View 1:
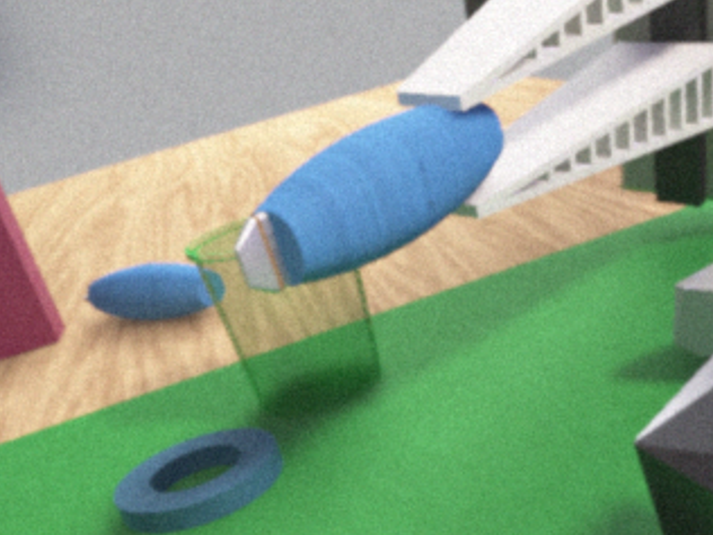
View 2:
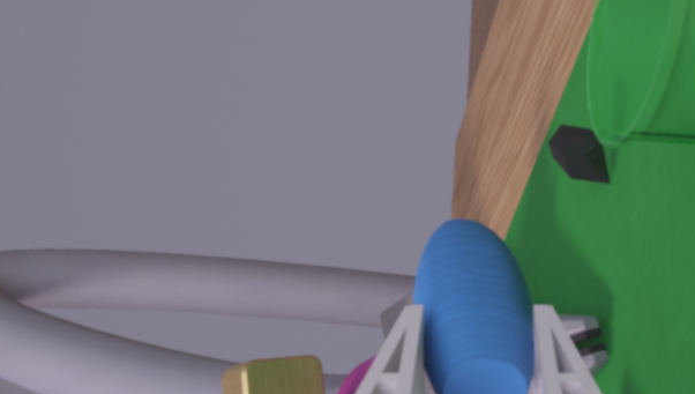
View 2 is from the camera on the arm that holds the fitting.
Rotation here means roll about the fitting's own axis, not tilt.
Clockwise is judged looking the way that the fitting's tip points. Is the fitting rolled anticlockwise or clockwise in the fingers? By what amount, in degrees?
9° clockwise

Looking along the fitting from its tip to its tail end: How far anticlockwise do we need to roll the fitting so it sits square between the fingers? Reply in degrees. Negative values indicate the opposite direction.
-9
